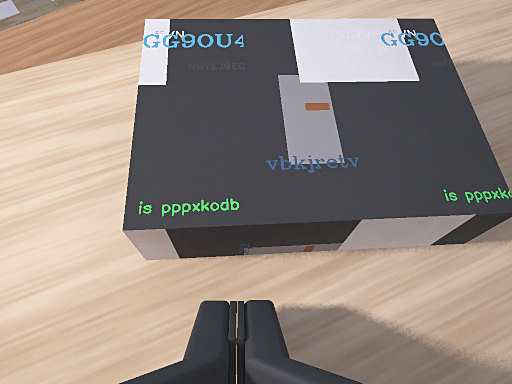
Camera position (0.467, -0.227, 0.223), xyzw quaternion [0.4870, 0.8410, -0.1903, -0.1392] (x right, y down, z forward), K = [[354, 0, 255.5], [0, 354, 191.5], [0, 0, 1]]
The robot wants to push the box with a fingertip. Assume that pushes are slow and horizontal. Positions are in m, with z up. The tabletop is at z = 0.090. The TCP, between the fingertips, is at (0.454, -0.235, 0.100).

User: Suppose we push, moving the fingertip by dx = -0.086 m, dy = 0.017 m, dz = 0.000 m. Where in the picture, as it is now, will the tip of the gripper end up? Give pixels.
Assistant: (376, 155)

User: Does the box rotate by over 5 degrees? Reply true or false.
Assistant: true
